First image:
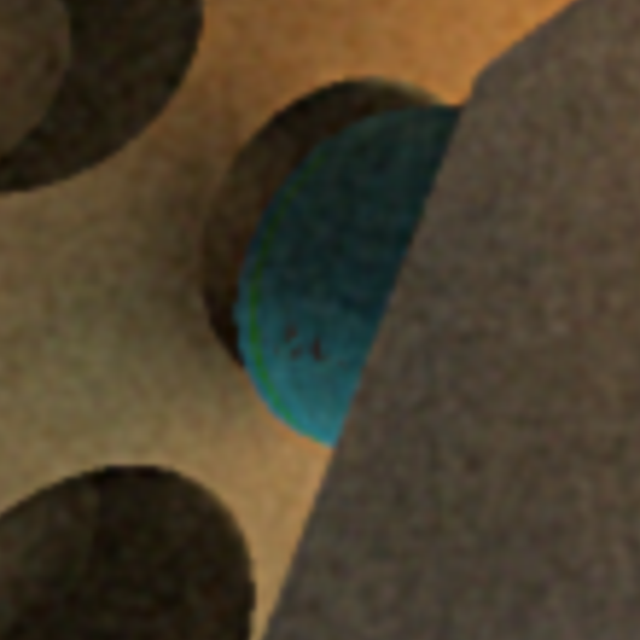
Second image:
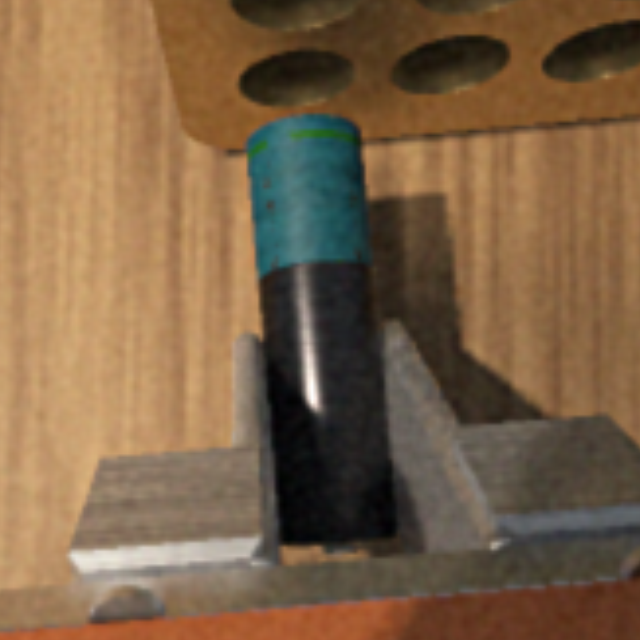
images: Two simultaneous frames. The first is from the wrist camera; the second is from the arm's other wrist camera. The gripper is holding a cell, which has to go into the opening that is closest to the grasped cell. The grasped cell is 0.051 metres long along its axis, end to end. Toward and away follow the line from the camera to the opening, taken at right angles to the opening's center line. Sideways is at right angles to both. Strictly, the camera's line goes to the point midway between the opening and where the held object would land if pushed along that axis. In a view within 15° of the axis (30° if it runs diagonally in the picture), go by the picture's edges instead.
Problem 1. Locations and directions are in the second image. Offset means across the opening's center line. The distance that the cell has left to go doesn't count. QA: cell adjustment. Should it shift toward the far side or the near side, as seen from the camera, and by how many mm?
Far side, 1.9 mm
